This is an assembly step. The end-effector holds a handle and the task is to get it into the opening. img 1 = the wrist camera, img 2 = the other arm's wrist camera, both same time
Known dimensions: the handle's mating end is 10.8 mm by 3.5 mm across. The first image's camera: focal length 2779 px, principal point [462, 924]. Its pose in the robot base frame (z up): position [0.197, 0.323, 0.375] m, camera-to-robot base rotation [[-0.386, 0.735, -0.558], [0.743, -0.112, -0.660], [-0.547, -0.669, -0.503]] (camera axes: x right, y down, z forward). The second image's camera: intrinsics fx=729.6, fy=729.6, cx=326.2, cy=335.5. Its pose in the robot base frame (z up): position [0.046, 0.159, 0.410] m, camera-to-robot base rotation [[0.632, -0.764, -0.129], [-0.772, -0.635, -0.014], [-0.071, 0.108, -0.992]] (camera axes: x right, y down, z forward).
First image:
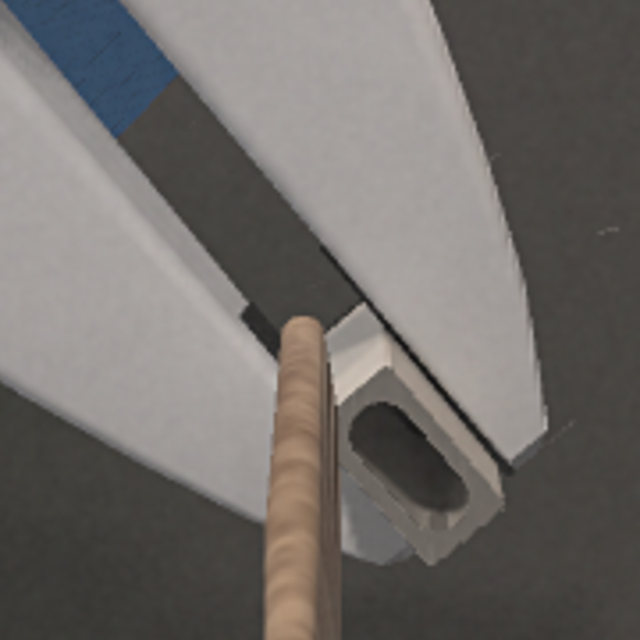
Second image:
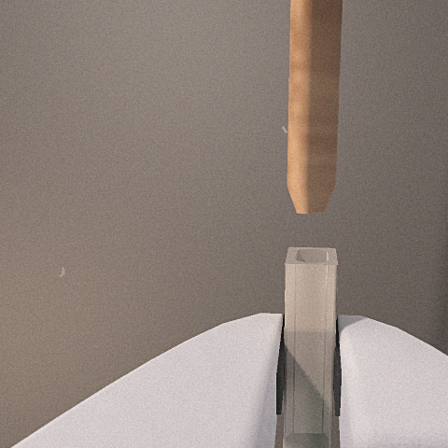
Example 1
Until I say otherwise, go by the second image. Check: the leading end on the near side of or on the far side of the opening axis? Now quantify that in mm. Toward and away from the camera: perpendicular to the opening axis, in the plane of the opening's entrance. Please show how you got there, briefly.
The second image: leading end at [311, 211], opening at [311, 255]
The first image: leading end at [311, 372], opening at [409, 467]
Let g be the gap along the axis, d the offset away from the second image's camera, and s the offset to the right in the second image
s ≈ -0.2 mm
In the second image it looks 6.6 mm out along the axis: 0.98 g + 0.18 d = 6.6
In the first image it looks -8.1 mm out along the axis: 0.24 g + 0.79 d + 0.57 s = -8.1
Solving: g = 9.1 mm, d = -12.9 mm
So: 12.9 mm to the near side
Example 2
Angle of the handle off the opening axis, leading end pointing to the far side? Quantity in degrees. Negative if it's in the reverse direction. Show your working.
If it were straight, the handle would be seen about 83° from end-on
It's seen about 84° from end-on
Its tail end leans 84 - 83 = 1° to the far side, so its leading end points to the near side
So: -1
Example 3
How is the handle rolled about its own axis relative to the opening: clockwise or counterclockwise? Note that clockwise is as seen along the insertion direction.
Clockwise
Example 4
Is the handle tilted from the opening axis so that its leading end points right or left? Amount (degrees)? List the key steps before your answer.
Leading end at [311, 211]
20 mm back along its center line: [315, 71]
If it were straight, that would be at [314, 71]
The difference has a component of 0.9 px right
At about 6.98 px/mm, that's 0.9 / 6.98 = 0.1 mm
Its tail end leans asin(0.1 / 20) = 0° that way
So: 0°
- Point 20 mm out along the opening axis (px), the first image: [414, 528]
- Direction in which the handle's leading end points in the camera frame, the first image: [-0.04, -0.41, 0.91]
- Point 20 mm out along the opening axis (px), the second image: [314, 134]
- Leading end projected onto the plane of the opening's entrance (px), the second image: [310, 270]
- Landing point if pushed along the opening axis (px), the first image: [312, 349]
